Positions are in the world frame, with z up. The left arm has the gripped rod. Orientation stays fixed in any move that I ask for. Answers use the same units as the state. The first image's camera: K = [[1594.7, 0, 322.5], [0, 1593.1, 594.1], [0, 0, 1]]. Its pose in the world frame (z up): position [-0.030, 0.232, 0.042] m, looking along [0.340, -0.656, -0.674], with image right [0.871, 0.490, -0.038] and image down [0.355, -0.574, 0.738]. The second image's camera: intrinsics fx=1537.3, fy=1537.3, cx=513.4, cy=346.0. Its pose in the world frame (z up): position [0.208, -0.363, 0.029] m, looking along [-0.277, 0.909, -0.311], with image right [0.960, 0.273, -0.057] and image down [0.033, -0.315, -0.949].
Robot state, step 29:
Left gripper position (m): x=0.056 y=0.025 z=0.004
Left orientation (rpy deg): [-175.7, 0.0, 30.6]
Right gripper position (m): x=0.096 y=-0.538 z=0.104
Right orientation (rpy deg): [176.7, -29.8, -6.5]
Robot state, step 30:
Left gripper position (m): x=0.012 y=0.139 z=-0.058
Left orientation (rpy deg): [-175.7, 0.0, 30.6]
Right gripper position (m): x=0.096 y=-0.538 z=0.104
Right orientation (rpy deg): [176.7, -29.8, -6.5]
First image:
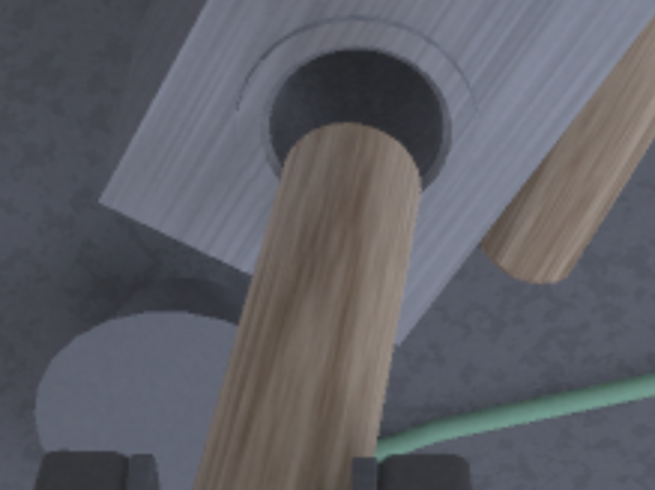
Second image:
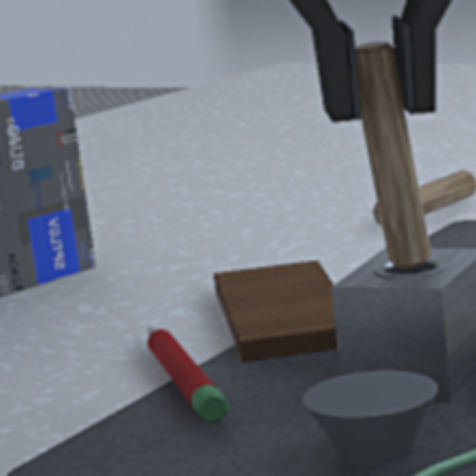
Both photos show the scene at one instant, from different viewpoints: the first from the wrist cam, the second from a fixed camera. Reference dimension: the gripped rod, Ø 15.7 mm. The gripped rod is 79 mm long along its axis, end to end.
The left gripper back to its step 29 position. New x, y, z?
x=0.056 y=0.025 z=0.004
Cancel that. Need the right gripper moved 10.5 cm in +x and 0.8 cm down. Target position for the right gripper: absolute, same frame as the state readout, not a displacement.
x=0.201 y=-0.538 z=0.096
